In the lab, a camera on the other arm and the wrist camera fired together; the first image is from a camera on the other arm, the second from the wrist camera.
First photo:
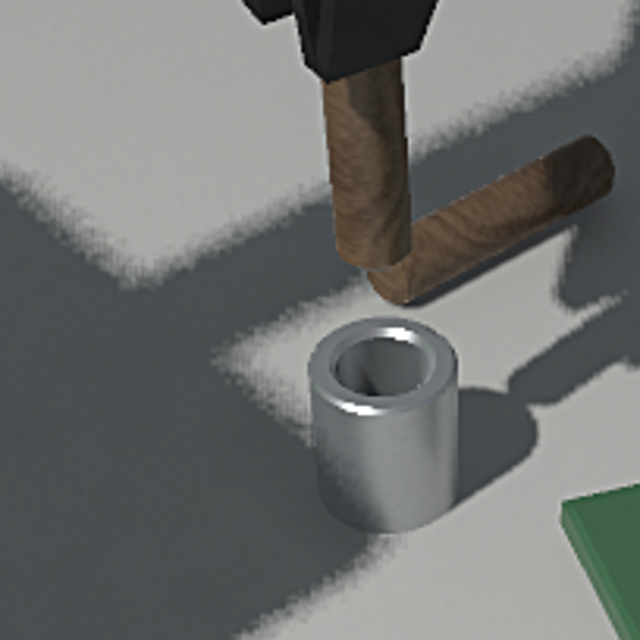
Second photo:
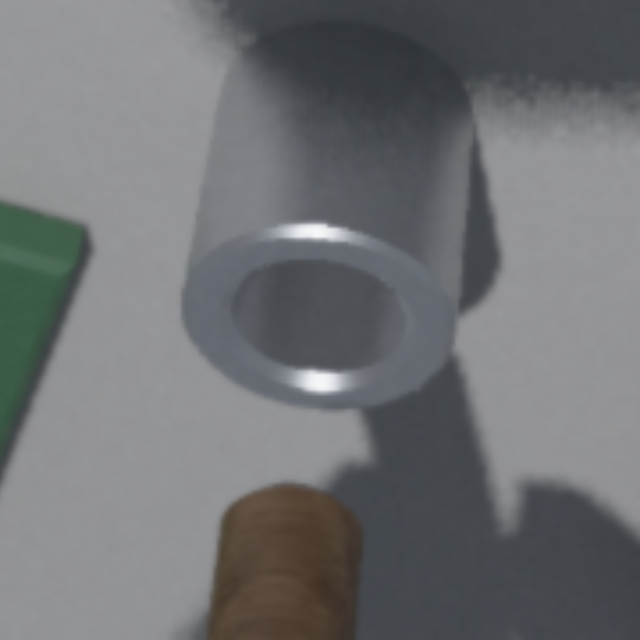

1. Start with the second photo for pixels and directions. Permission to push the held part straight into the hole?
Yes. It's lined up and straight, so slide it straight in.

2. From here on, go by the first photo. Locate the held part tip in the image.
(375, 255)

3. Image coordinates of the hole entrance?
(382, 361)

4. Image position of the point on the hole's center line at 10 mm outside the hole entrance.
(377, 264)

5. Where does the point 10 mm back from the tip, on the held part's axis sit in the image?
(367, 145)

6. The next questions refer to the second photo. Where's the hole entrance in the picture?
(317, 326)

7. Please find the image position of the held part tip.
(293, 513)

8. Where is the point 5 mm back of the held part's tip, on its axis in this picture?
(283, 609)

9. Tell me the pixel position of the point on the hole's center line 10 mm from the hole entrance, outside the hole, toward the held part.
(293, 499)

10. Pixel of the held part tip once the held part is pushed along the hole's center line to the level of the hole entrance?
(318, 324)

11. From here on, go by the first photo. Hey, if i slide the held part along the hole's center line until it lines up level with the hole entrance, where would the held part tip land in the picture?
(380, 361)
